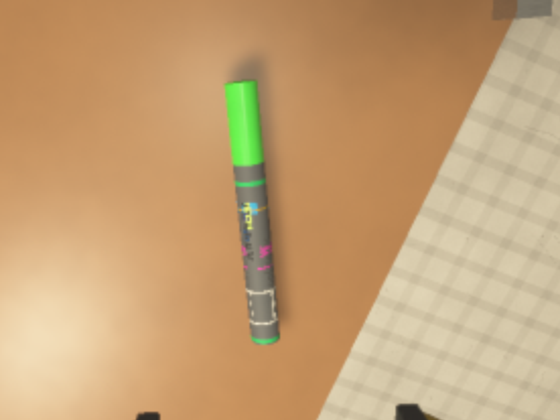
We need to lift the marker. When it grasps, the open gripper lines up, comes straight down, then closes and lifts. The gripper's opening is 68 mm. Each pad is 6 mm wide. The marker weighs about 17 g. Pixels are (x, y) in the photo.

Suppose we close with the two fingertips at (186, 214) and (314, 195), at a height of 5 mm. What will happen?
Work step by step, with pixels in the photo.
Way in: clear.
The fingers overlap it by 12 mm from their tips.
Width at the pads: 15 mm
Once gripped, the pads press on it head-on.
Weight: about 17 g
Center of mass: (253, 217), 6 mm horizontally from the middle of where it's gripped
The pads can hold that.
Answer: It's held firmly, and lifts cleanly.
